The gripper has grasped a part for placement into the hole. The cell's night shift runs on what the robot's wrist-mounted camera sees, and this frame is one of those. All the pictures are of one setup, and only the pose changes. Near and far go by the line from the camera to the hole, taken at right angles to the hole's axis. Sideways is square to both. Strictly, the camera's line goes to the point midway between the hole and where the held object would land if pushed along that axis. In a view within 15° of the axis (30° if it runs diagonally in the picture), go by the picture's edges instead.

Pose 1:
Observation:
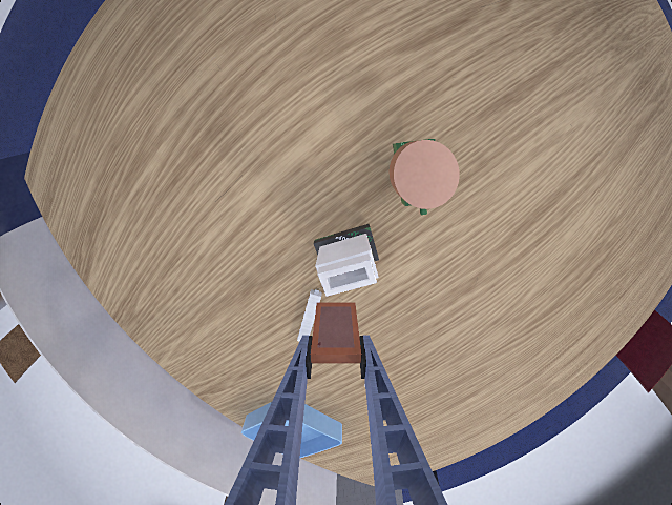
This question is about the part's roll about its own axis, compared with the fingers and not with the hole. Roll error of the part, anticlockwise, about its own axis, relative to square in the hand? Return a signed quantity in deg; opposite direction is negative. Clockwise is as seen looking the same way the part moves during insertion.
0
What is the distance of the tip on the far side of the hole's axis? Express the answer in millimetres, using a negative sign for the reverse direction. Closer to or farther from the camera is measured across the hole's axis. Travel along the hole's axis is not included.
12.0
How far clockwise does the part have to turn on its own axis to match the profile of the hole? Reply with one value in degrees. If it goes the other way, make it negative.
-18
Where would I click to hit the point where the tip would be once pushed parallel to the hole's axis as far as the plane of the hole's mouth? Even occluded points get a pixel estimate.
(336, 293)
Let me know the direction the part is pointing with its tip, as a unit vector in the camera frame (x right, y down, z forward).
[0.00, -0.35, 0.94]

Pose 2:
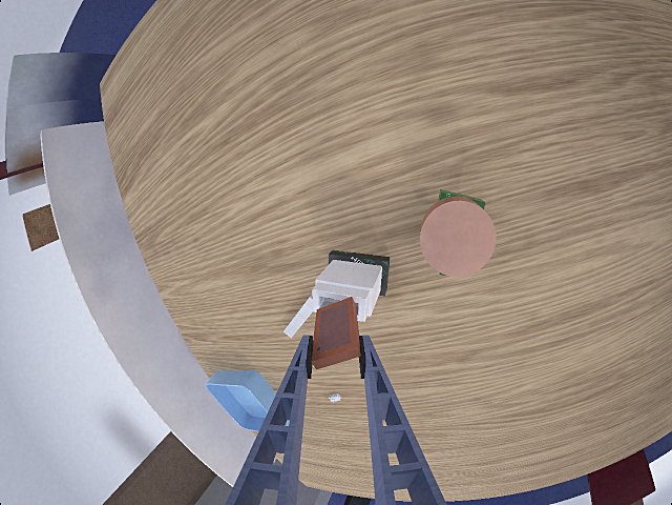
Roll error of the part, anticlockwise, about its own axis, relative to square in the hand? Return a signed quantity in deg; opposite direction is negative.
24
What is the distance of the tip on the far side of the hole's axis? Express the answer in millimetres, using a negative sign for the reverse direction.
-1.8
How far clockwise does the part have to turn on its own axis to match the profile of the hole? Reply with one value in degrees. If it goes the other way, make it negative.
24
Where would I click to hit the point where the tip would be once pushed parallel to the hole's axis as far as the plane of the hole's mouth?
(338, 303)
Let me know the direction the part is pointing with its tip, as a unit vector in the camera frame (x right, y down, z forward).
[0.00, -0.35, 0.94]
